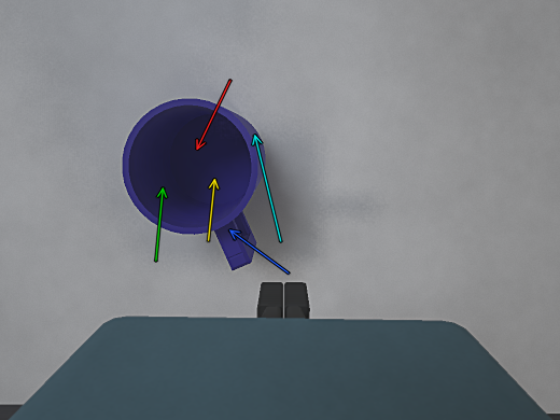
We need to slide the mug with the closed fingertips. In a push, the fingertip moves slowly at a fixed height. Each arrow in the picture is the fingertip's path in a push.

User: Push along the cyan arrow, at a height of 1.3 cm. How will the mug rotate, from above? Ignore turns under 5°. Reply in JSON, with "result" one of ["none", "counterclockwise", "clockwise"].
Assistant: {"result": "counterclockwise"}
